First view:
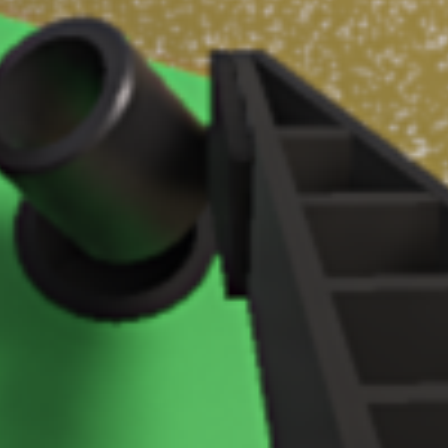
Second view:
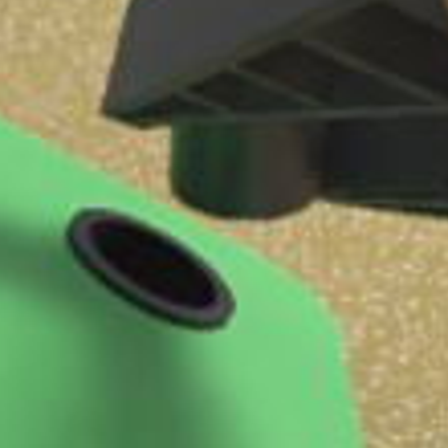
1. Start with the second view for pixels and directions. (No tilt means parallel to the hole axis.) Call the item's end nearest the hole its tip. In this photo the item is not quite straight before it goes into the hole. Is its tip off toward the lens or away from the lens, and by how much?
Away from the lens, 16°

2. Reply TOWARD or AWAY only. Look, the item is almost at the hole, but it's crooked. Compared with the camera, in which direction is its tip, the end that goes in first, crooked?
AWAY

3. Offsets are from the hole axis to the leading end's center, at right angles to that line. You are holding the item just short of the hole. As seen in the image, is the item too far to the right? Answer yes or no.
Yes

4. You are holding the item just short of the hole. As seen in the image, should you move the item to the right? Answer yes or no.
No

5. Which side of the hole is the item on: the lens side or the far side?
the lens side

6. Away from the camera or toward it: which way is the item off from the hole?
toward

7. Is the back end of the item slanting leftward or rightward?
It slants leftward.
